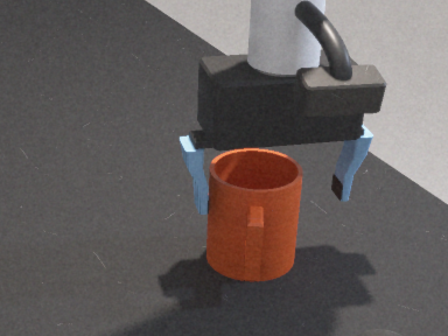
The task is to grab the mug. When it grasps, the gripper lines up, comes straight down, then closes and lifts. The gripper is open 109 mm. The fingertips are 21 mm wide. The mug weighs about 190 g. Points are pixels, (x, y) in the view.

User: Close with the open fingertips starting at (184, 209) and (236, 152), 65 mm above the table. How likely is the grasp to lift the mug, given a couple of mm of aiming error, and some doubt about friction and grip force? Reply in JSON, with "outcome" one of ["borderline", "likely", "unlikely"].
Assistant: {"outcome": "unlikely"}
